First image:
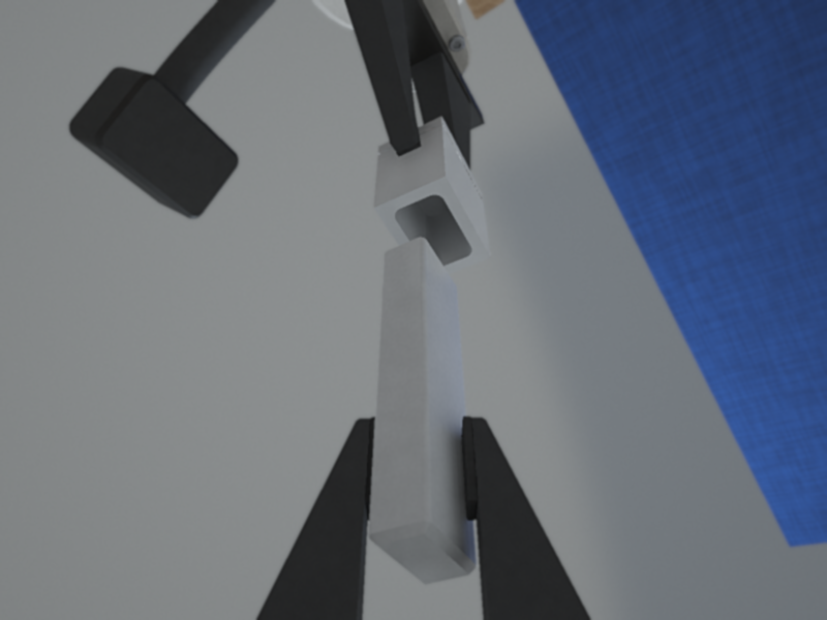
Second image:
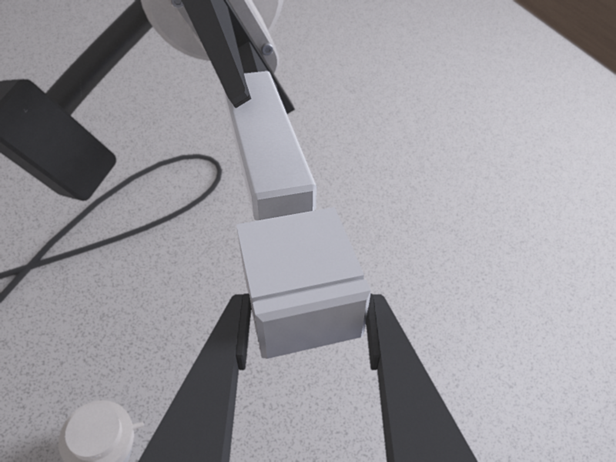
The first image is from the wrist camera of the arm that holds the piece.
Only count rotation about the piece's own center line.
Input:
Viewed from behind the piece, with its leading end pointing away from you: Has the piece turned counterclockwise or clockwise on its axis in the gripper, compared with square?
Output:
Counterclockwise
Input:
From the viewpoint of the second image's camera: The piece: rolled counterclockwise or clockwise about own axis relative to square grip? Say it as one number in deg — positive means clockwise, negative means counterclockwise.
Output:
27
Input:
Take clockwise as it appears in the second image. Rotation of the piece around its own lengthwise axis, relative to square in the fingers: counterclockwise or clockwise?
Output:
Clockwise
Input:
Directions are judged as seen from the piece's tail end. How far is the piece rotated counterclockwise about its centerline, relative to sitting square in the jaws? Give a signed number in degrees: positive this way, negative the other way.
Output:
27
